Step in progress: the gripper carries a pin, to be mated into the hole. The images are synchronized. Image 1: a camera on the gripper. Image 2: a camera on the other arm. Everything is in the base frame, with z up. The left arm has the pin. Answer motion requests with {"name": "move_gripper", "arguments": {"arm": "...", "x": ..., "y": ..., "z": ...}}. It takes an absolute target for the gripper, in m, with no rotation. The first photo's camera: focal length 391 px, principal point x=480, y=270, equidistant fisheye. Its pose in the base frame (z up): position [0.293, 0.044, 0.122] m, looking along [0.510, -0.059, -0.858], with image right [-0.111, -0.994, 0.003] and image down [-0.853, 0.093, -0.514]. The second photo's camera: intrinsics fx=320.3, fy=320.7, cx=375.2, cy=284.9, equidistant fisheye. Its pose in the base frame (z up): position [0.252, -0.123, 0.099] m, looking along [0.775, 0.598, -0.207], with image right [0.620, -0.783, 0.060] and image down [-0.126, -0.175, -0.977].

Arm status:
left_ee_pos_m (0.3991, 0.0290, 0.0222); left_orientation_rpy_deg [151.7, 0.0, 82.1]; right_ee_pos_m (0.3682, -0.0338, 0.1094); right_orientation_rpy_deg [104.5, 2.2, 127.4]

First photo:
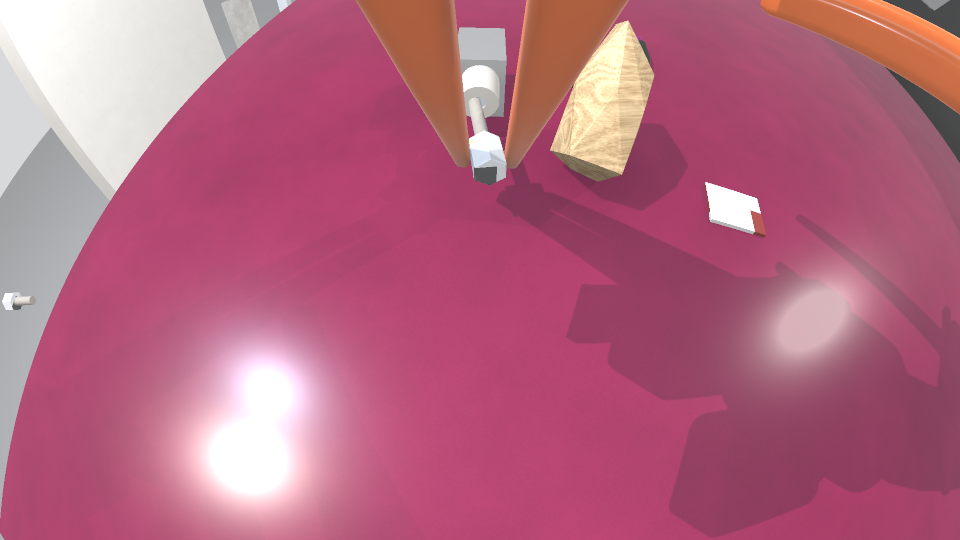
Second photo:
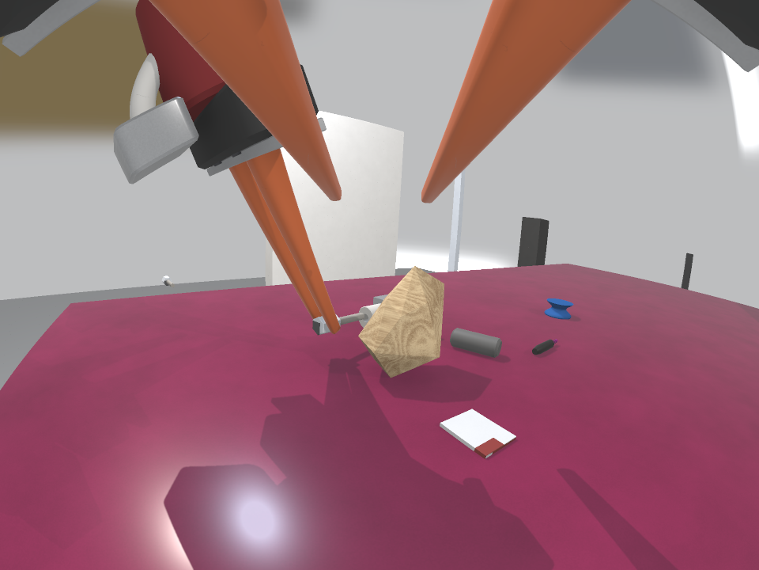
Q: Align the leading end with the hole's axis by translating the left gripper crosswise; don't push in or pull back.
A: {"name": "move_gripper", "arguments": {"arm": "left", "x": 0.3989, "y": 0.0272, "z": 0.0205}}
